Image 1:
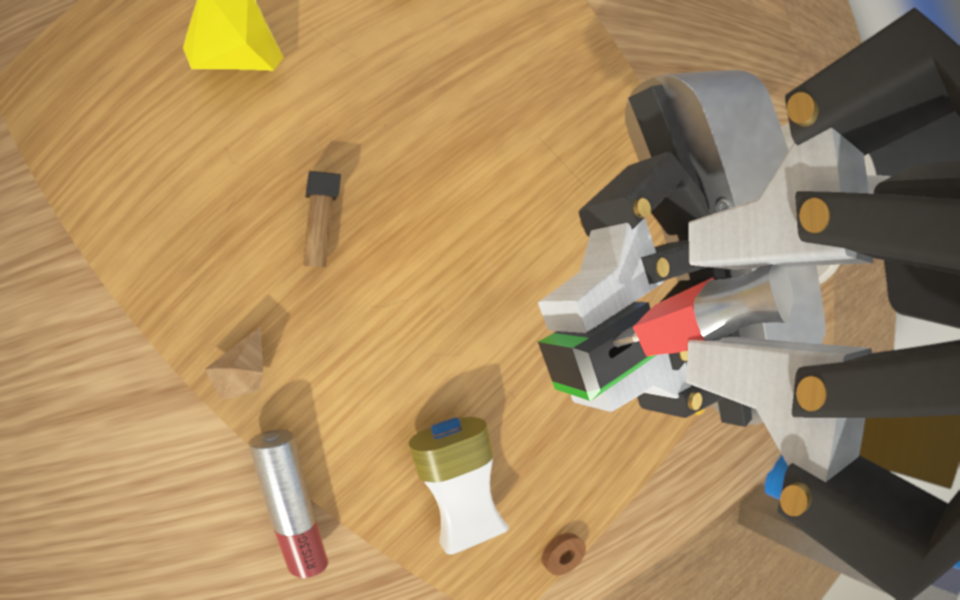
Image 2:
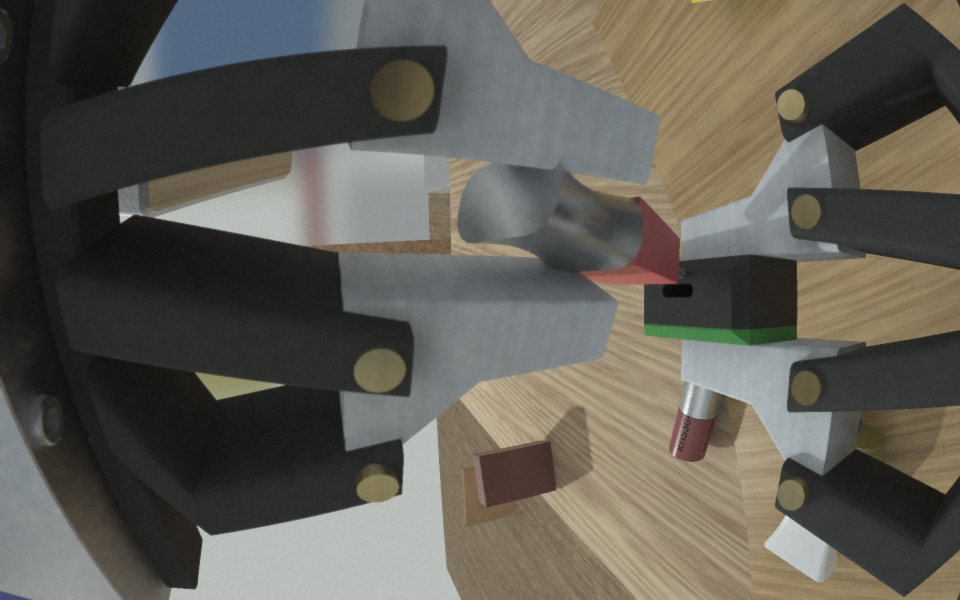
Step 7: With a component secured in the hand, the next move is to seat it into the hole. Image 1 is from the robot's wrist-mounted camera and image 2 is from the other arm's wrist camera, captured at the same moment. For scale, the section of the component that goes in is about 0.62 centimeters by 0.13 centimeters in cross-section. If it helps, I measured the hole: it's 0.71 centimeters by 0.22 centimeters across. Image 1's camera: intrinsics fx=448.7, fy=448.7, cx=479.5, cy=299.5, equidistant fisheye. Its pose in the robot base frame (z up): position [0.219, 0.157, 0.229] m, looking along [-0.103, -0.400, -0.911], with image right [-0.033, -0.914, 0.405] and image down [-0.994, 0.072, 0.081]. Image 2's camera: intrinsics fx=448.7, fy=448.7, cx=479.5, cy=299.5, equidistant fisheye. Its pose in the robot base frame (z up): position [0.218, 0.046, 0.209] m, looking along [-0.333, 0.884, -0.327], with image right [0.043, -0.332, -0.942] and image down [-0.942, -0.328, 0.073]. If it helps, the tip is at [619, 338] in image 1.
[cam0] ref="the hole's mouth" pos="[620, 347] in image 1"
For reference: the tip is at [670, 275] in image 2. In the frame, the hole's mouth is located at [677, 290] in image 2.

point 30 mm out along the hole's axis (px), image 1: [736, 364]
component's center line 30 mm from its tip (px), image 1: [750, 298]
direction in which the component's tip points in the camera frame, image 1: [-0.57, 0.28, 0.77]
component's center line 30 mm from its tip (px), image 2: [545, 215]
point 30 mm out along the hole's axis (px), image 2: [503, 288]
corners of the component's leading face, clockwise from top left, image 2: [656, 272], [685, 271], [685, 278], [656, 279]
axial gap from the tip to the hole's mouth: 1.0 mm
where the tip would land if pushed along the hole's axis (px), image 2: [675, 275]
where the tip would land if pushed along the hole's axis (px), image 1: [616, 338]
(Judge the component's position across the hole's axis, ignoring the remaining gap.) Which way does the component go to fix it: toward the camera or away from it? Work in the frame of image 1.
Away from the camera, 1.6 mm.
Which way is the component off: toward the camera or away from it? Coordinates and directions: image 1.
Toward the camera, 1.6 mm.
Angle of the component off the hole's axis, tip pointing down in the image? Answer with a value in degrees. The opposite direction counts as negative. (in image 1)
18.6
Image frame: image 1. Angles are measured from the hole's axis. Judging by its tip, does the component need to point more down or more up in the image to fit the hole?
up
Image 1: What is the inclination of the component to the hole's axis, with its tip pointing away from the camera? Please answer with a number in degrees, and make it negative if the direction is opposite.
-10.8
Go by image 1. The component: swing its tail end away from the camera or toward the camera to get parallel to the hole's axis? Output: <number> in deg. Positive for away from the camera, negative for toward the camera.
-10.8
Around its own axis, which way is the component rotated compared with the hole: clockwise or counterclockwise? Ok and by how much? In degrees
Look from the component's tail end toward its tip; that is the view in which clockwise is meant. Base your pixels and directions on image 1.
counterclockwise, 1.8°
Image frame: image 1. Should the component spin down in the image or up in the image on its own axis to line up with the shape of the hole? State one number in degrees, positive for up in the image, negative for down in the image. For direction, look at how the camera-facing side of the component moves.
1.8
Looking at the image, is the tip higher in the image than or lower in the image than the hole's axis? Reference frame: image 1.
higher
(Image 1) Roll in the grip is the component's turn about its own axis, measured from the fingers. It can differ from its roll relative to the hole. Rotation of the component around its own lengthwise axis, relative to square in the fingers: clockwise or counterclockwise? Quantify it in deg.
counterclockwise, 23.9°
